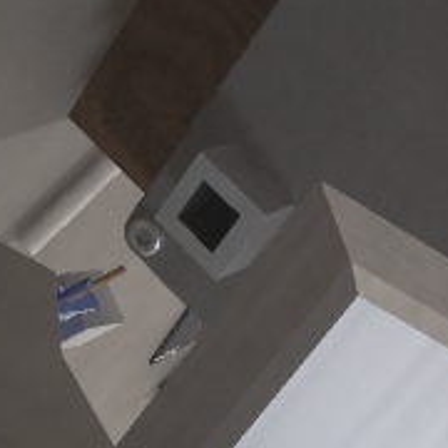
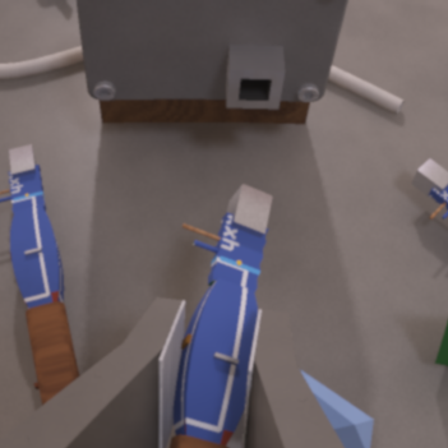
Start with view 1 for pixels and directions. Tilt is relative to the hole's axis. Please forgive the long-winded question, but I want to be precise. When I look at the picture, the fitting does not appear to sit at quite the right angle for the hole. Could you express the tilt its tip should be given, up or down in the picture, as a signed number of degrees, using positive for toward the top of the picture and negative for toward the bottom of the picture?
+6.8°
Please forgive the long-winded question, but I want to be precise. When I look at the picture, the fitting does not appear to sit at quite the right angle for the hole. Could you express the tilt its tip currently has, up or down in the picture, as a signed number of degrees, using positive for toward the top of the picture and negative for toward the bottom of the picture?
-6.8°
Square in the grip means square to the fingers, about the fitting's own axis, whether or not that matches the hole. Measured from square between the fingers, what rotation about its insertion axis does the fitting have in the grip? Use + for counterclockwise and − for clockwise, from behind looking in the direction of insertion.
-23.4°
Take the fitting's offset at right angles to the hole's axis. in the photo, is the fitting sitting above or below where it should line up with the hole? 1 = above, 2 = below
2
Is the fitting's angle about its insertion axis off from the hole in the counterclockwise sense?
No.
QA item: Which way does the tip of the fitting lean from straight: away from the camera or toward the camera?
The tip leans 10.4° away from the camera.
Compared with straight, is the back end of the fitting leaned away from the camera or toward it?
Toward the camera
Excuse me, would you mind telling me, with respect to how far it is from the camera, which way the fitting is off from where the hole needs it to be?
Too near the camera
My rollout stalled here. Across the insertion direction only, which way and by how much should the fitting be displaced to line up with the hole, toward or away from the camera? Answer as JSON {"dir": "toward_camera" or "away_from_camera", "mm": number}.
{"dir": "away_from_camera", "mm": 6.8}
